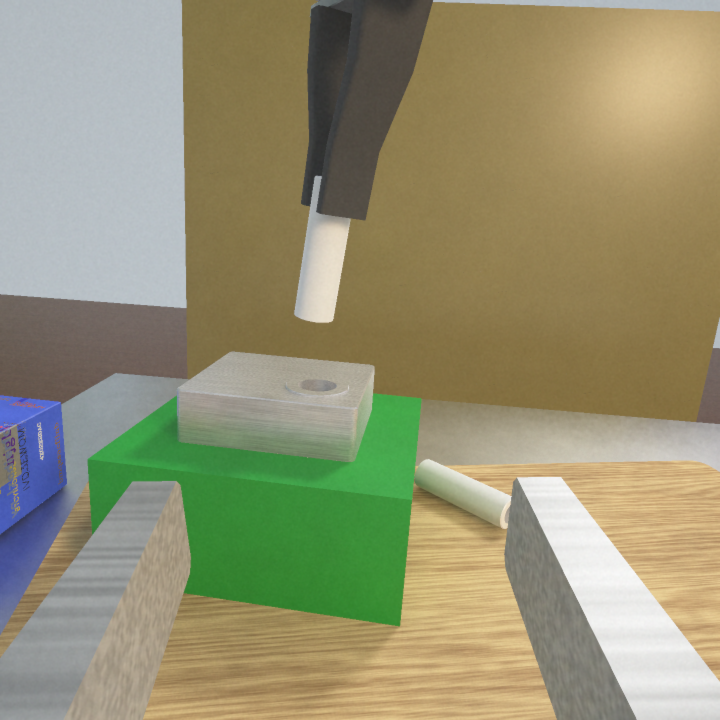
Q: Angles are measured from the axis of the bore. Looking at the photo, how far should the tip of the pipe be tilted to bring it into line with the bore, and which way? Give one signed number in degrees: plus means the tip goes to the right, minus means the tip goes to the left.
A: 7°

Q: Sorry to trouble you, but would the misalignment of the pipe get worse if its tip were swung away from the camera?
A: Yes

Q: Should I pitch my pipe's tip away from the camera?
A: No.

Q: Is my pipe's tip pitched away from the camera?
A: Yes.

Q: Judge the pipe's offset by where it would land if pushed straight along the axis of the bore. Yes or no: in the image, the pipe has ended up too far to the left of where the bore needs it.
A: Yes

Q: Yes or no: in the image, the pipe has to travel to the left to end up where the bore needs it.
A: No
